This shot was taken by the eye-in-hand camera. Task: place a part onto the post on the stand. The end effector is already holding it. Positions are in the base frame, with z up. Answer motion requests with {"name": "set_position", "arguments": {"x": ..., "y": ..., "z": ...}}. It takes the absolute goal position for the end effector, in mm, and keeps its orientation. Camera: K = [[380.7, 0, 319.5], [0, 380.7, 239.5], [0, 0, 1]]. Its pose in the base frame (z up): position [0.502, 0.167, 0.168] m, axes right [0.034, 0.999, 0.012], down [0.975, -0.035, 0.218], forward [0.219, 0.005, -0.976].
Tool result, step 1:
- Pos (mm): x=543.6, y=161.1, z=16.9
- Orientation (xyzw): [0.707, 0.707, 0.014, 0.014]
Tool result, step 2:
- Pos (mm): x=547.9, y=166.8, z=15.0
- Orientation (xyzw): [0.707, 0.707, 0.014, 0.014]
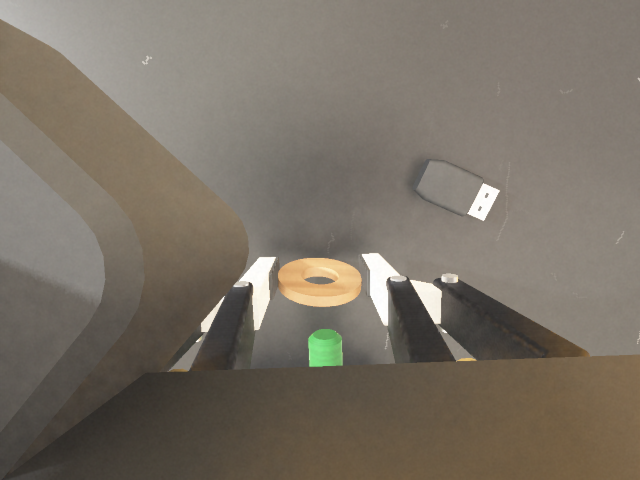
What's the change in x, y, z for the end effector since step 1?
x=4.3, y=5.7, z=-1.9
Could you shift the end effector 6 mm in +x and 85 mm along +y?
{"name": "set_position", "arguments": {"x": 553.9, "y": 251.8, "z": 15.0}}
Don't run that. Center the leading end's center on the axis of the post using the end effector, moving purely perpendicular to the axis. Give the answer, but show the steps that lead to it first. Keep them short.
Now at x=547.9, y=166.8, z=15.0
Move by x=0.0, y=1.5, z=6.0
x: 547.9 + 0.0 = 547.9
y: 166.8 + 1.5 = 168.3
z: 15.0 + 6.0 = 21.0
Final answer: {"name": "set_position", "arguments": {"x": 547.9, "y": 168.3, "z": 21.0}}
